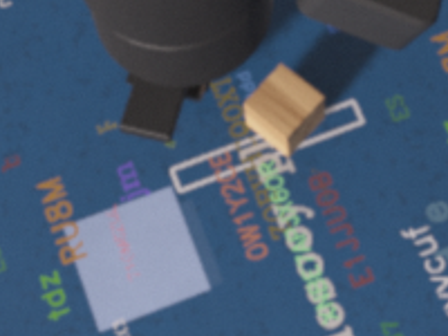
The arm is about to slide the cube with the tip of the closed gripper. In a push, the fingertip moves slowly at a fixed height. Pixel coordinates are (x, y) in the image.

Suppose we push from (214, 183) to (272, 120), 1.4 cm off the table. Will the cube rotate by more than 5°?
No
